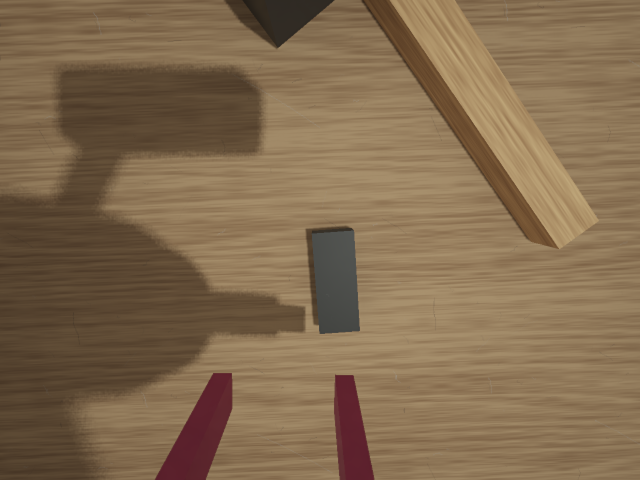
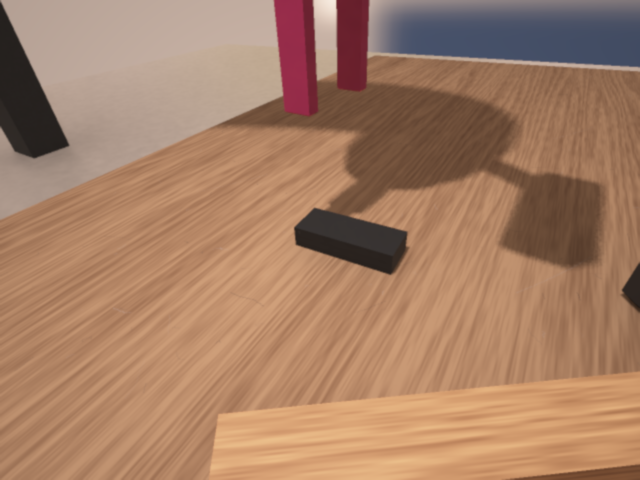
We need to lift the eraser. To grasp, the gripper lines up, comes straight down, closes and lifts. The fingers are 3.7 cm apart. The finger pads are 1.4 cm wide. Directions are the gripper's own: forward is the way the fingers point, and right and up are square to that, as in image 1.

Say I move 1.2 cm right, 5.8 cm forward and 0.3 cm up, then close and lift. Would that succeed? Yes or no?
No
